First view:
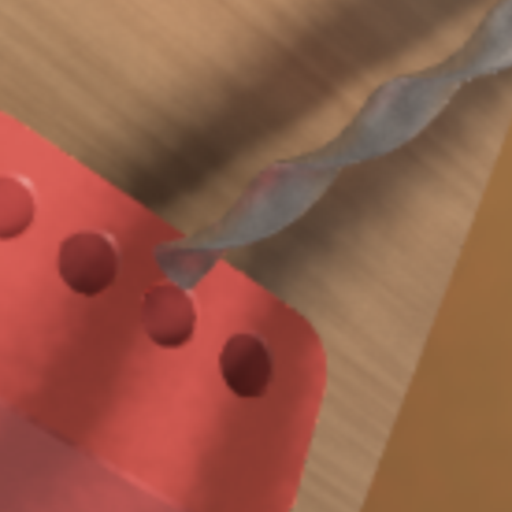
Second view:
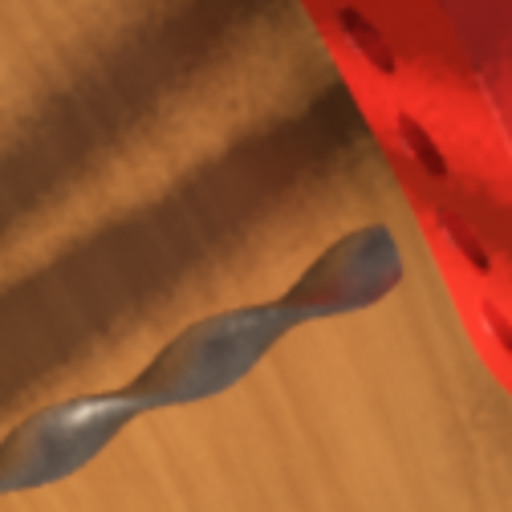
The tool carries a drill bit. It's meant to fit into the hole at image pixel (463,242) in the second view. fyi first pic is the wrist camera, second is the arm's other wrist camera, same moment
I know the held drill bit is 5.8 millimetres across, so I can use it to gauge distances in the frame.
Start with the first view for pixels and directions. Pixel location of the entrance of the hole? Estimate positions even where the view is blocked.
[90, 260]
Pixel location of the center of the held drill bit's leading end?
[173, 267]
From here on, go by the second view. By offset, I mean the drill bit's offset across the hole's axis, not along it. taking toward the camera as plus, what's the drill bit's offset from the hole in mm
+4.8 mm
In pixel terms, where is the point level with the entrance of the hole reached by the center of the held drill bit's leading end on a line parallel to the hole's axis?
[454, 198]
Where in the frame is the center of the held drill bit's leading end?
[391, 250]
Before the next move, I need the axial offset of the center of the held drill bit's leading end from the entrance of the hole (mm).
7.3 mm
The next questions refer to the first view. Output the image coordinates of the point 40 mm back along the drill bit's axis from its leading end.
[499, 38]
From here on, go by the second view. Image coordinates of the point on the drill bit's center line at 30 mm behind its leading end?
[78, 429]
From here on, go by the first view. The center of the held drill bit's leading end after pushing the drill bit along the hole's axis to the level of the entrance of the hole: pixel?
[125, 307]
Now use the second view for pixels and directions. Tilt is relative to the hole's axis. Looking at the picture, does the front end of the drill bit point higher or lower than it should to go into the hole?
lower
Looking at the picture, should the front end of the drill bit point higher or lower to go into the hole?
higher
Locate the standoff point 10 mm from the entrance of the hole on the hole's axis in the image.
[379, 311]
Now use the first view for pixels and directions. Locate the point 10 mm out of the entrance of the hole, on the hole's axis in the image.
[156, 204]
